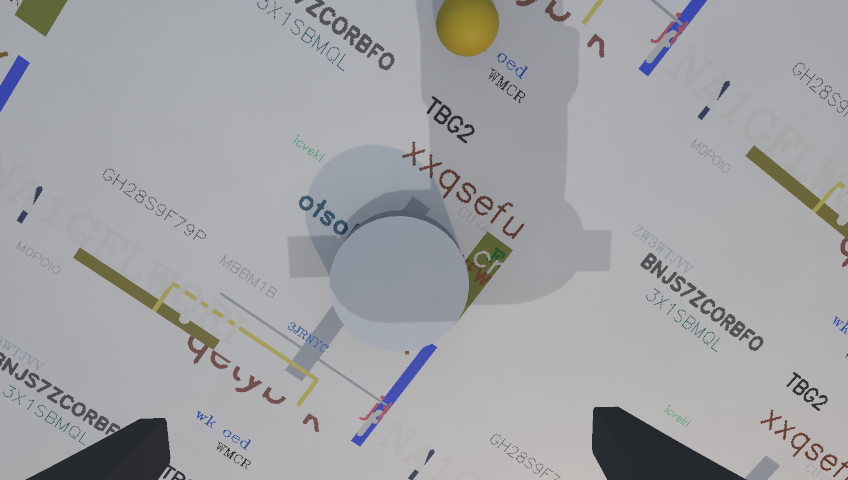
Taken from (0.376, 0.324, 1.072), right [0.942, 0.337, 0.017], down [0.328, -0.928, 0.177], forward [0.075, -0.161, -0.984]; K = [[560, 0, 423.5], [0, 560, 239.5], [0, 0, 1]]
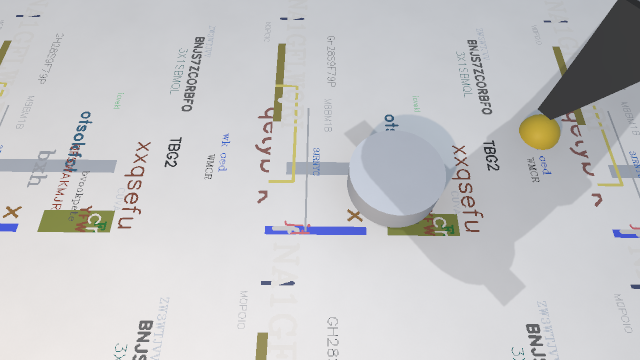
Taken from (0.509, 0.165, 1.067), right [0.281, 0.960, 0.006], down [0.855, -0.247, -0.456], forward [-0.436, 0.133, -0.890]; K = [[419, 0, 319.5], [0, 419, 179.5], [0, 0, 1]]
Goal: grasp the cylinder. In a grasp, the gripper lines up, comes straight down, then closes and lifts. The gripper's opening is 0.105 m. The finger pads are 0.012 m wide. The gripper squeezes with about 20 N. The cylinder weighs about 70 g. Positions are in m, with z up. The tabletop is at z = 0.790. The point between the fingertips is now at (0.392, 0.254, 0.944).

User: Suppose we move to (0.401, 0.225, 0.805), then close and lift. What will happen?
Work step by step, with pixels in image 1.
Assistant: Open fingertips: (290, 348) and (499, 343)
Their height above the table: 0.015 m
Way in: clear.
The fingers overlap it by 0.007 m from their tips.
They only catch its edge, so the first finger pushes it aside.
Answer: A finger catches its edge, and pushes it aside.

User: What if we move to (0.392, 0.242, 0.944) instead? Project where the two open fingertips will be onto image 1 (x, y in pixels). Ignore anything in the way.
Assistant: (157, 477) and (576, 466)

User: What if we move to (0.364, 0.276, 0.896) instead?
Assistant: (166, 273) and (493, 266)
